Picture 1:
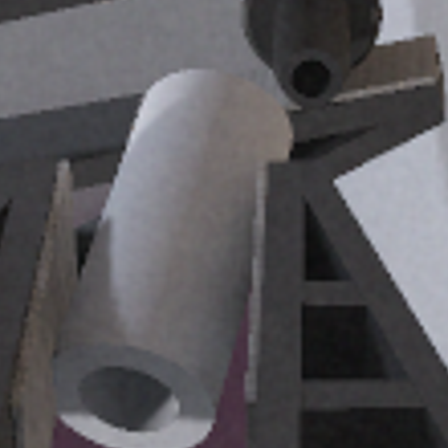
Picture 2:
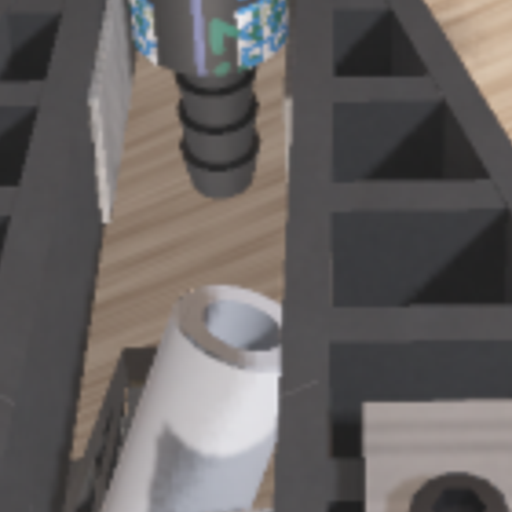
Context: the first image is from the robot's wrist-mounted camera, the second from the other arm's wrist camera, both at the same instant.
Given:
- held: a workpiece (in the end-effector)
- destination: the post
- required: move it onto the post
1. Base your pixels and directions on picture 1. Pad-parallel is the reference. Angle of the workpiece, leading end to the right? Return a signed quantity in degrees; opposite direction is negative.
11
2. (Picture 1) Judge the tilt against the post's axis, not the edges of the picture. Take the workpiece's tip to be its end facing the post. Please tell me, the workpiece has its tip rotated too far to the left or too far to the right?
Too far to the right.
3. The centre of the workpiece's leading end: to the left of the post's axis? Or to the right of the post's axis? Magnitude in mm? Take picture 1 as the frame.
7 mm left
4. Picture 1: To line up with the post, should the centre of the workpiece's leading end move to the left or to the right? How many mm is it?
7 mm right
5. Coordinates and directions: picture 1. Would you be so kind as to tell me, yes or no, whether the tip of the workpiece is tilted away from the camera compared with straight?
No
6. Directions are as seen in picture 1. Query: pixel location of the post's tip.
[311, 78]
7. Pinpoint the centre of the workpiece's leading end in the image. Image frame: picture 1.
[217, 123]
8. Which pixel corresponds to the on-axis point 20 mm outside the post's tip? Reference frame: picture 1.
[310, 173]
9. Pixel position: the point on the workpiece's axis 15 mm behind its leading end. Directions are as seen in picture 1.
[171, 266]
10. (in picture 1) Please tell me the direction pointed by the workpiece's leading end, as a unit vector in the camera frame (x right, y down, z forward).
[0.17, -0.69, 0.71]
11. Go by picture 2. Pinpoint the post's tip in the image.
[222, 177]
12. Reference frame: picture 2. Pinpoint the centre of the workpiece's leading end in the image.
[242, 325]
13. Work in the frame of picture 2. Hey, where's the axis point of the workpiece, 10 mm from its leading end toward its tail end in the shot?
[206, 424]
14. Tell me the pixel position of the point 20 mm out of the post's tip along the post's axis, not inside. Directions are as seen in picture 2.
[233, 342]
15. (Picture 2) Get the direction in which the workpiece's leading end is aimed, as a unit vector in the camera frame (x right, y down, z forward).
[0.33, -0.90, -0.27]
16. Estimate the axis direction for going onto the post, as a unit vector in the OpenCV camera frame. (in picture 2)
[0.00, -0.83, -0.55]
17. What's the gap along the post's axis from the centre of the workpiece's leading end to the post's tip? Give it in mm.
10 mm
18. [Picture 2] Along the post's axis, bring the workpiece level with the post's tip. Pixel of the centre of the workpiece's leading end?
[237, 238]
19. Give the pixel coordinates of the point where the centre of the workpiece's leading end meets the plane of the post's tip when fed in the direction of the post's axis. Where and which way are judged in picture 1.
[223, 79]
